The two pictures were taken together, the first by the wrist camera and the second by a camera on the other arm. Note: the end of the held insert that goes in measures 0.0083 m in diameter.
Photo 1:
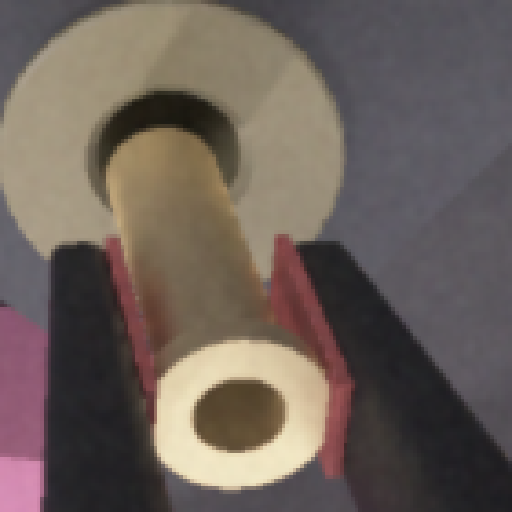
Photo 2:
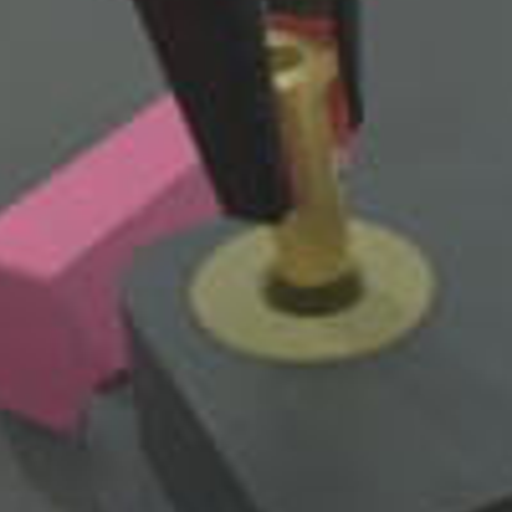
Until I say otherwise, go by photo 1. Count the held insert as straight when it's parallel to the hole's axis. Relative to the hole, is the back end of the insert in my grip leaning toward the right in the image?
Yes

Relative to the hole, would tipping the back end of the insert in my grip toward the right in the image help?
No

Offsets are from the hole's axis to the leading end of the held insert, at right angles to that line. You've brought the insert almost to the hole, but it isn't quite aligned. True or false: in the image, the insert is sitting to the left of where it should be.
True

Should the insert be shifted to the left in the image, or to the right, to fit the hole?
It should be shifted to the right.

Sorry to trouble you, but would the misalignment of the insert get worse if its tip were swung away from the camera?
No

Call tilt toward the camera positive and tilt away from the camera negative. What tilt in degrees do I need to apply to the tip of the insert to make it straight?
-6°

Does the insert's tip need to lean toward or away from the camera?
It needs to lean away from the camera.
